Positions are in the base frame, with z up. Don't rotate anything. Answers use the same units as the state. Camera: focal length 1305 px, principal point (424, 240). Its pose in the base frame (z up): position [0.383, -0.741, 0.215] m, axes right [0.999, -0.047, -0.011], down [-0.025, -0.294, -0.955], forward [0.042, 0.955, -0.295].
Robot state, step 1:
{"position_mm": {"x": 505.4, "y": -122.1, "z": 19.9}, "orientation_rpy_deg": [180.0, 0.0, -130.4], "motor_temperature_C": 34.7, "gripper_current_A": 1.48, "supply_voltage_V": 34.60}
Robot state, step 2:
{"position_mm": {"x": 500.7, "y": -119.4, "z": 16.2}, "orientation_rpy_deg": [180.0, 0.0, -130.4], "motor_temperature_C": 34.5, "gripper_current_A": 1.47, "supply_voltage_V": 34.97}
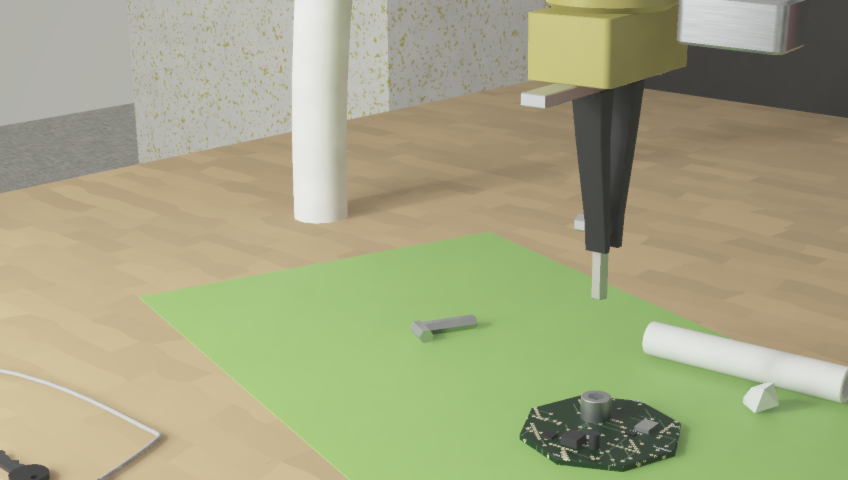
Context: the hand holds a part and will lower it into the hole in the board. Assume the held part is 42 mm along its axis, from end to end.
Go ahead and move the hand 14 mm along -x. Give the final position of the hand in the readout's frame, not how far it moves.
{"x": 486.7, "y": -119.4, "z": 16.2}
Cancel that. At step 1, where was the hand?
{"x": 505.4, "y": -122.1, "z": 19.9}
